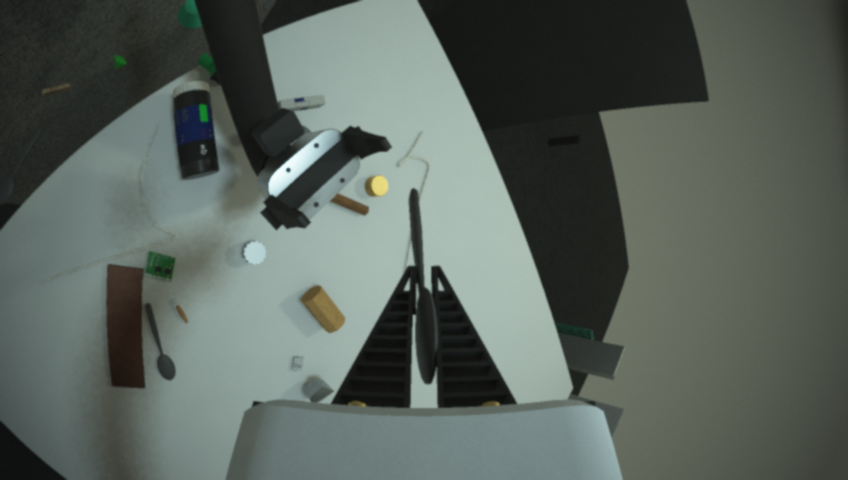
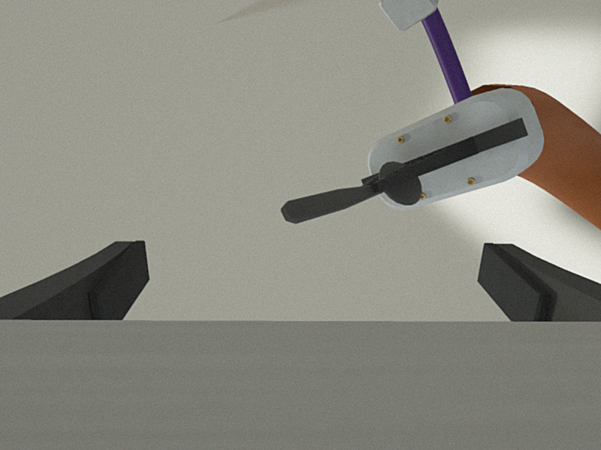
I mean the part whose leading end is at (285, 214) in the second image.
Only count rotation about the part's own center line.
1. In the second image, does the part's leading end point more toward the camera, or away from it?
toward

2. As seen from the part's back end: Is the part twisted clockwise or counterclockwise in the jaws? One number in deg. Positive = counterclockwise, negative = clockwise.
-12

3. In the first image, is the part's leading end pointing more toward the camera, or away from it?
away

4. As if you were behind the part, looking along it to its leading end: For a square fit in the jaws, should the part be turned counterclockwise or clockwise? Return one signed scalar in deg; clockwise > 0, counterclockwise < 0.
-12
